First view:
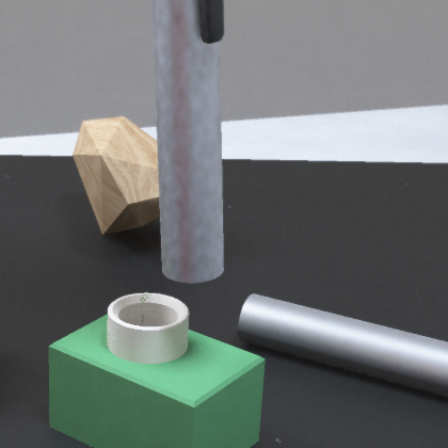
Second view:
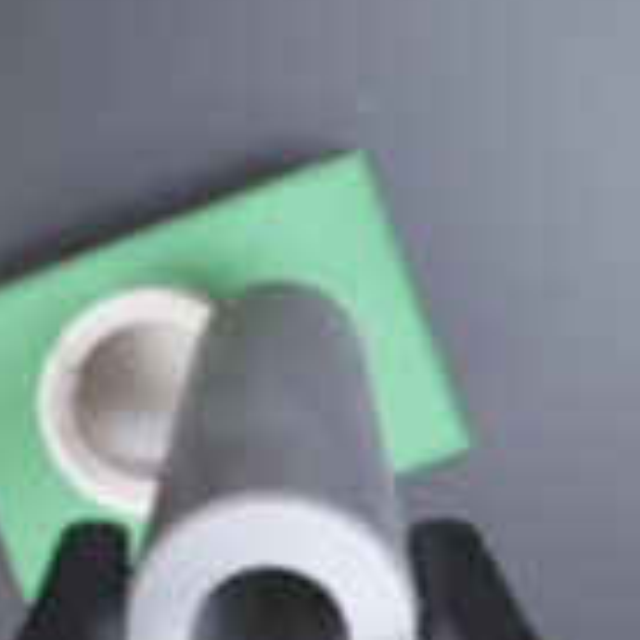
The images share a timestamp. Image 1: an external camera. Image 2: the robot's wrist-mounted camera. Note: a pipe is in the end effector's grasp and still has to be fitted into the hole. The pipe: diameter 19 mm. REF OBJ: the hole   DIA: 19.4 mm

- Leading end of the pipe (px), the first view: (192, 269)
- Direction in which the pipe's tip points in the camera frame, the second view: [0.03, -0.16, 0.99]

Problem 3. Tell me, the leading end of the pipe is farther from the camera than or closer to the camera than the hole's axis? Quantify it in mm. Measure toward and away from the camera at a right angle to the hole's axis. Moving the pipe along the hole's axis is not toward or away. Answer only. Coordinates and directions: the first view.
9 mm closer

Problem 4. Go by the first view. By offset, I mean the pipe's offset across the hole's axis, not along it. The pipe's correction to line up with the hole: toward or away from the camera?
Away

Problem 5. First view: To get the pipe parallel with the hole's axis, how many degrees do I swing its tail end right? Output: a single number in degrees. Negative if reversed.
4
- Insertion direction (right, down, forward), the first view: [-0.01, 0.91, 0.42]
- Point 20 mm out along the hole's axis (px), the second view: (142, 429)
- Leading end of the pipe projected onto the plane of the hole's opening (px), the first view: (190, 324)

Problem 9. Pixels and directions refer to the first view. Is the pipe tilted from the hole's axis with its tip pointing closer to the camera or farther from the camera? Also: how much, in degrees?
1 degree farther
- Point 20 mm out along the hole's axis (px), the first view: (150, 253)
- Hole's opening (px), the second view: (151, 403)
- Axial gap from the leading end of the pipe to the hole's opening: 19 mm
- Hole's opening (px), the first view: (148, 310)
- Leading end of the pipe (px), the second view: (278, 366)
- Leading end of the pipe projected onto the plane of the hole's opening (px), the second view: (276, 347)
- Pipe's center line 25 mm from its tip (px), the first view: (190, 194)
